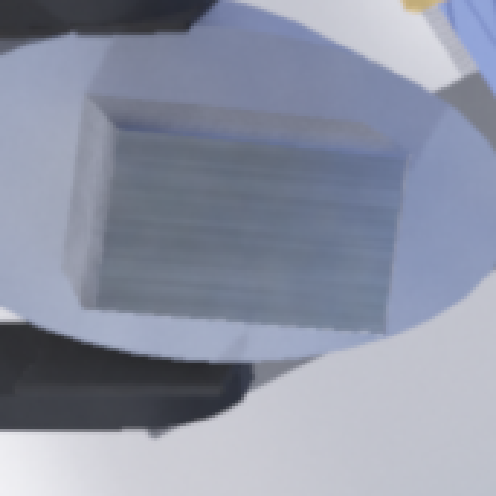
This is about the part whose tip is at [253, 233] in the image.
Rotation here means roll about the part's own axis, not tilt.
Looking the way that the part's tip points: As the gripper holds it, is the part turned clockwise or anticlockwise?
anticlockwise
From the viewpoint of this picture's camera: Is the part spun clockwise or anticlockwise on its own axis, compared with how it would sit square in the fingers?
clockwise
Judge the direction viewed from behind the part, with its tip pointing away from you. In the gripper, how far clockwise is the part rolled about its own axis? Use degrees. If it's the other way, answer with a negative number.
-14.1
